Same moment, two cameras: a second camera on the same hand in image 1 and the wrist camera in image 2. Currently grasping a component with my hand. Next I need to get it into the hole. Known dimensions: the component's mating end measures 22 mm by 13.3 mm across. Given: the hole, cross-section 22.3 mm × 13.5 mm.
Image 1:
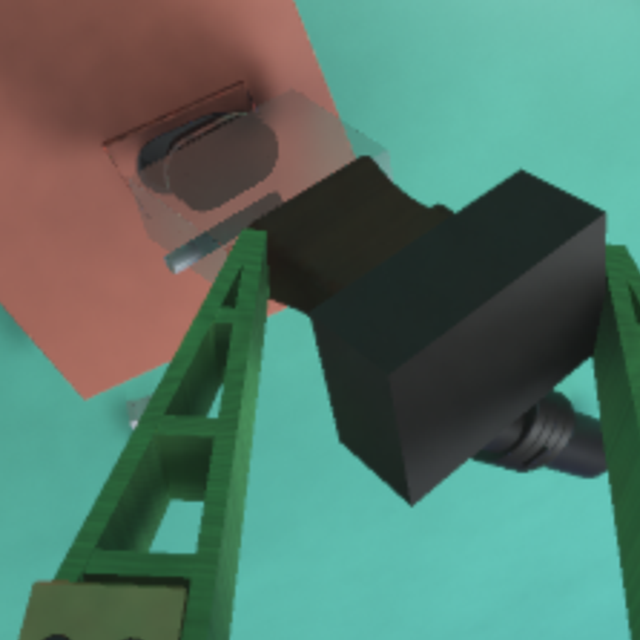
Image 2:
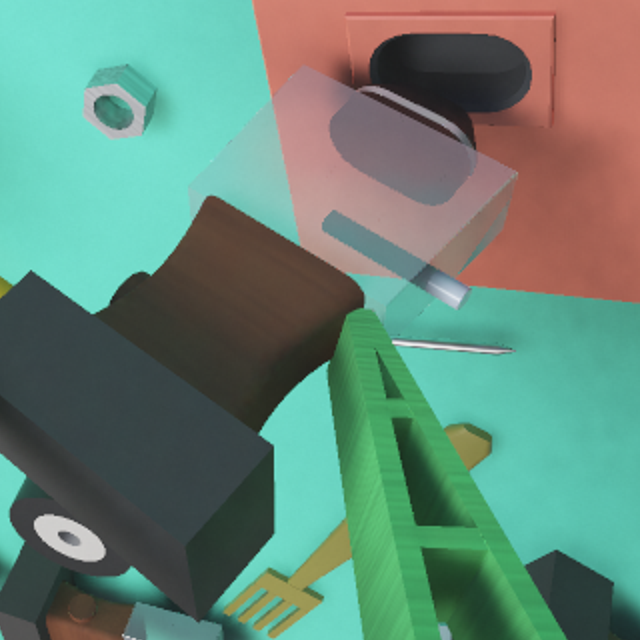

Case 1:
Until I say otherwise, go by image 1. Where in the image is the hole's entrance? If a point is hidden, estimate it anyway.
(195, 154)

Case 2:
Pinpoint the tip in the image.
(198, 145)

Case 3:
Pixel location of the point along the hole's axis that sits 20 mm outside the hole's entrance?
(214, 216)

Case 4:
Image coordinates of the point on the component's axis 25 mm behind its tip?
(272, 195)

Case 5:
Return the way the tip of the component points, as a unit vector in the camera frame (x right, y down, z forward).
[-0.63, -0.40, 0.66]

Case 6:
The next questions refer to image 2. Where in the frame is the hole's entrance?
(448, 73)

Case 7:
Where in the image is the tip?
(431, 112)

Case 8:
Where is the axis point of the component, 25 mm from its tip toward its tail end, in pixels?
(335, 212)

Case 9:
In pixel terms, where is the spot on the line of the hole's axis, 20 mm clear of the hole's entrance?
(423, 162)

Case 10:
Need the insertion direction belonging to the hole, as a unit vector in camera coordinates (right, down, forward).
[0.37, -0.74, 0.56]

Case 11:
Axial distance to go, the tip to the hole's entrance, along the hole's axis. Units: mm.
4 mm

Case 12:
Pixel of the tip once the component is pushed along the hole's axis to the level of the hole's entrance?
(436, 96)

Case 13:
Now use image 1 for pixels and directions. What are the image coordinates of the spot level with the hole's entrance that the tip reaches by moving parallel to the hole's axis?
(195, 133)

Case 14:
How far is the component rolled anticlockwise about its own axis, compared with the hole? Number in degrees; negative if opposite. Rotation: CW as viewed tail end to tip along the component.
-10.9

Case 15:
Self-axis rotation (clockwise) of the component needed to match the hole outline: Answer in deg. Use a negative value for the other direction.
-10.9

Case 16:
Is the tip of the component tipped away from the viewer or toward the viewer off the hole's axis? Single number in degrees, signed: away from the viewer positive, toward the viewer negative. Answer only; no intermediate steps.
4.0

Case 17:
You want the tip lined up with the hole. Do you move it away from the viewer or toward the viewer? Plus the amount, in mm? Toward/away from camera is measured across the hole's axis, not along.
5 mm away

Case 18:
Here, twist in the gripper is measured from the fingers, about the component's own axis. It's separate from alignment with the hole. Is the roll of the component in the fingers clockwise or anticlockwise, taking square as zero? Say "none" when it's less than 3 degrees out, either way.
Anticlockwise

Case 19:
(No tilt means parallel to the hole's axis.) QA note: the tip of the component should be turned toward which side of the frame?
Right

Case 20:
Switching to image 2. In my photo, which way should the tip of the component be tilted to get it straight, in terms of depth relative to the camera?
Away from the camera

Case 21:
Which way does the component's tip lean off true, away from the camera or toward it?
Toward
